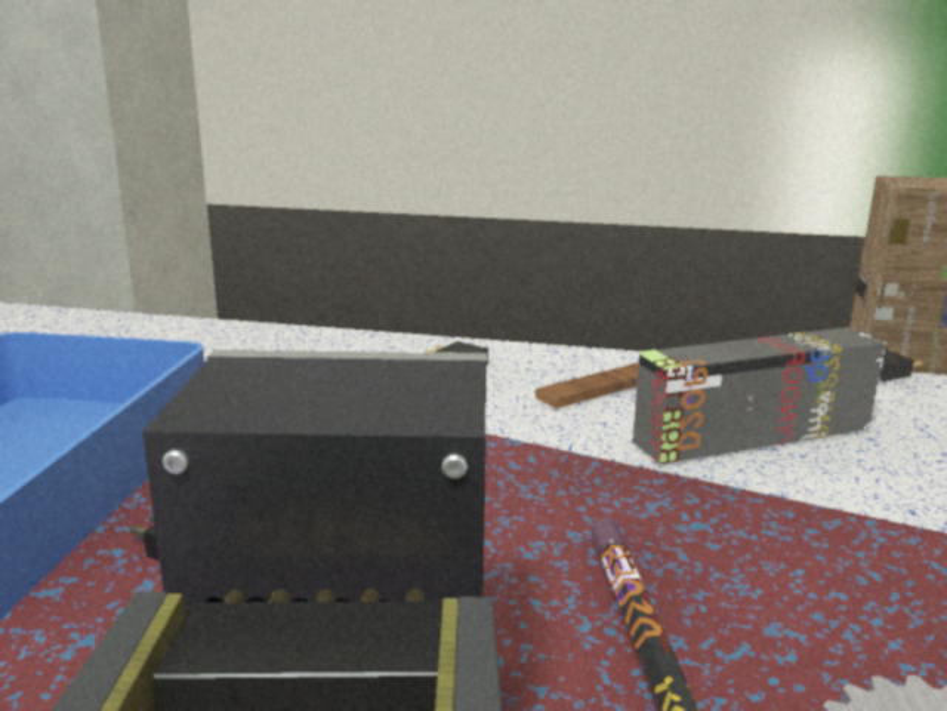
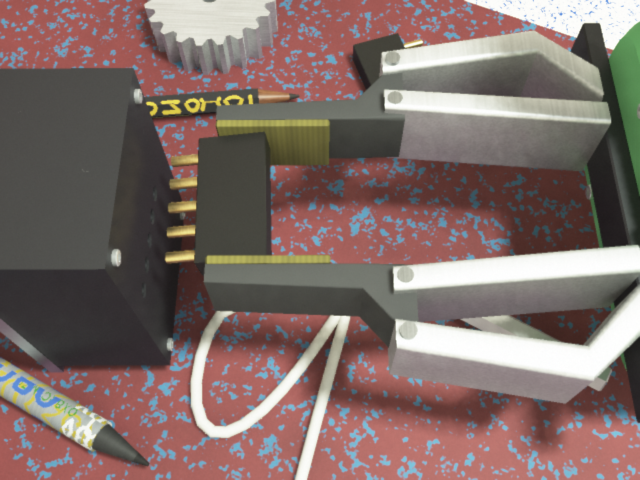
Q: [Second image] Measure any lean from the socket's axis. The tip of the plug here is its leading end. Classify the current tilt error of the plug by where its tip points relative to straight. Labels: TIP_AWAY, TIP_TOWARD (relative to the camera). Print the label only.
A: TIP_AWAY
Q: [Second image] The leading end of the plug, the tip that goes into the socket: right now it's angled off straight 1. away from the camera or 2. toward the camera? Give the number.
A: 1
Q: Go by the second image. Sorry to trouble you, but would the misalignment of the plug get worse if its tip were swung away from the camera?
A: Yes
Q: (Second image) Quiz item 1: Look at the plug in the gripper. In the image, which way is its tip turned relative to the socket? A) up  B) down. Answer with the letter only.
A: B
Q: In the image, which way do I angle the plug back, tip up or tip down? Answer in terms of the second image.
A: Tip up
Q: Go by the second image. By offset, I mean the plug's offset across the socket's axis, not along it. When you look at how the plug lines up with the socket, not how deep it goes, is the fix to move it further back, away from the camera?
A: Yes
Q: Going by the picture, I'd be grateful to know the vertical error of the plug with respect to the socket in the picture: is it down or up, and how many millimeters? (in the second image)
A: Up, 9.3 mm
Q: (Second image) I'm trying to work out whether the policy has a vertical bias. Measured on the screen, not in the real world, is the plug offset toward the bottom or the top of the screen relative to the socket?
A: Top
